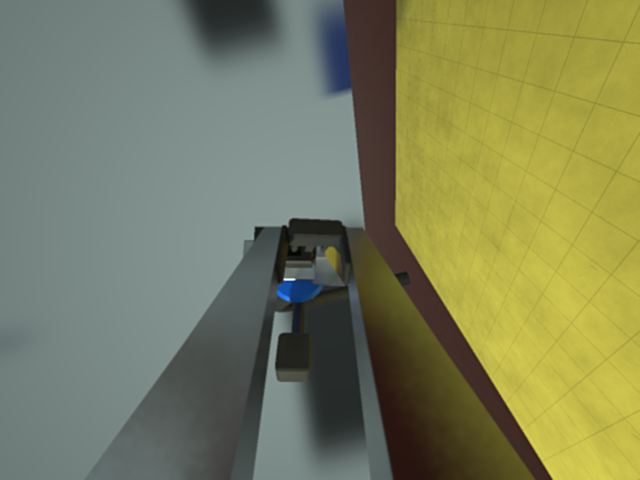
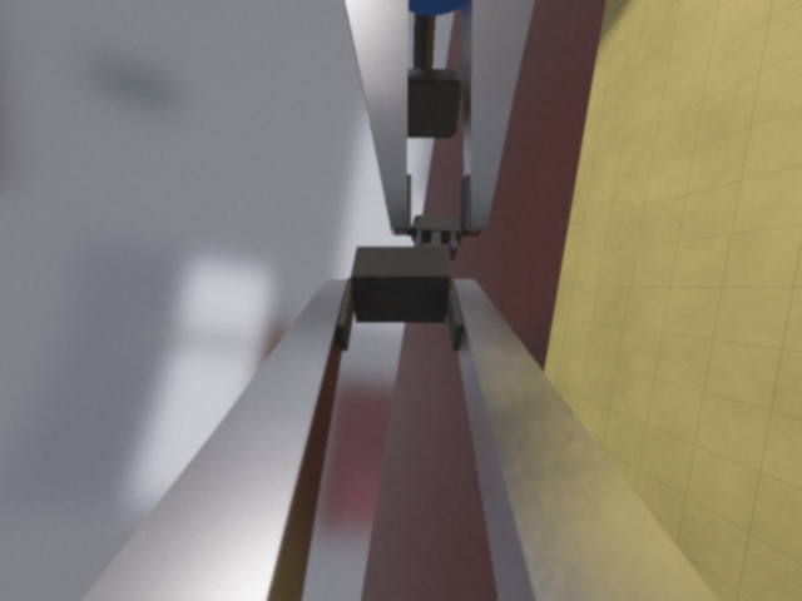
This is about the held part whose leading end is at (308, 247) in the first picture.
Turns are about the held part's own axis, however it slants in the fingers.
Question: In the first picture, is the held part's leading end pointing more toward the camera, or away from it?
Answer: Away
